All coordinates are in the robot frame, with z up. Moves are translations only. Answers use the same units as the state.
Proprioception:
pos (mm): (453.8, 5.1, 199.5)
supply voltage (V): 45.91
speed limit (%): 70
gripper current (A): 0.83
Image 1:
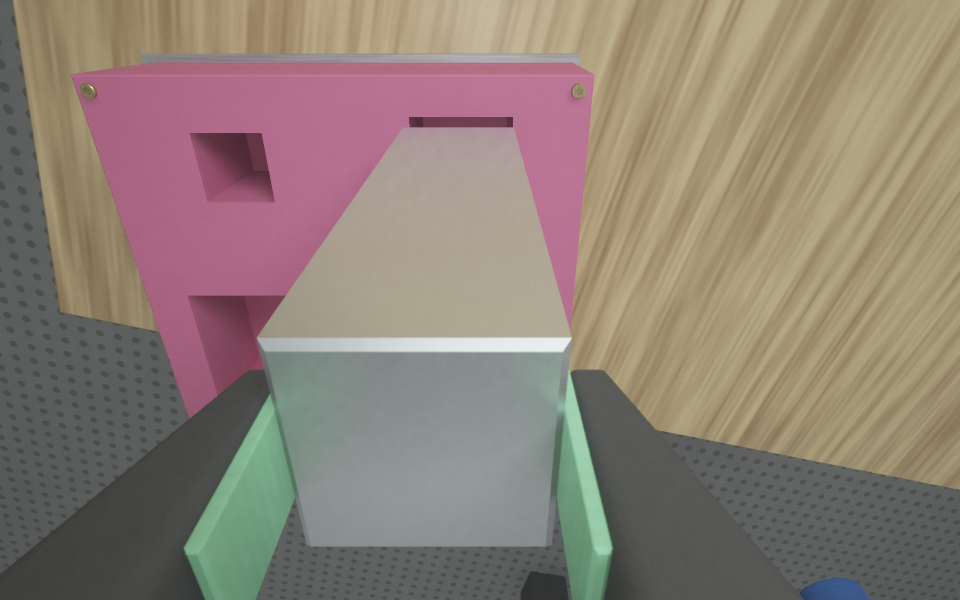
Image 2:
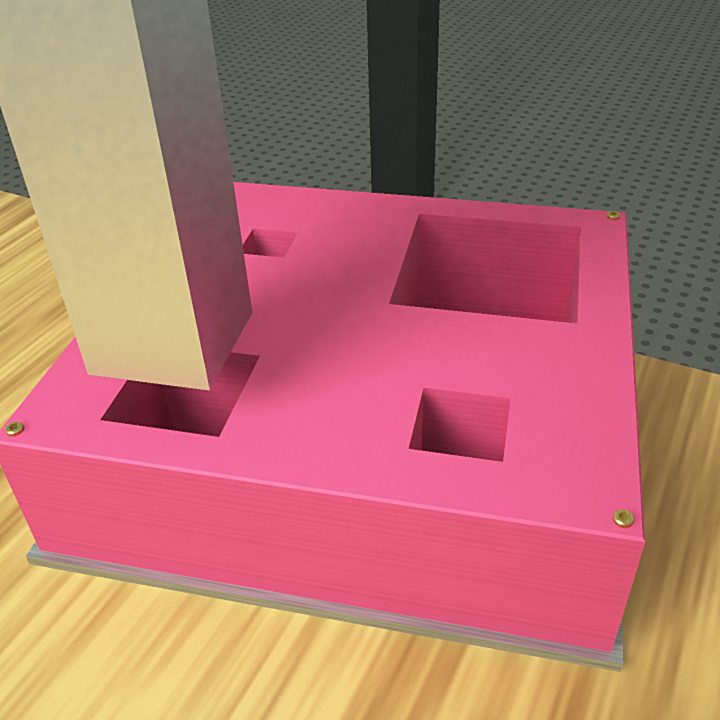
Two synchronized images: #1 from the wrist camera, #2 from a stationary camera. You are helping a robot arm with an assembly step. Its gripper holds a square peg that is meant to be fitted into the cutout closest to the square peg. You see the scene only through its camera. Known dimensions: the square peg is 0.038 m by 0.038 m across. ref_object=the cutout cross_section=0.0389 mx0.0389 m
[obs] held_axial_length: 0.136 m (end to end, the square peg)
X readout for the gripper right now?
453.8
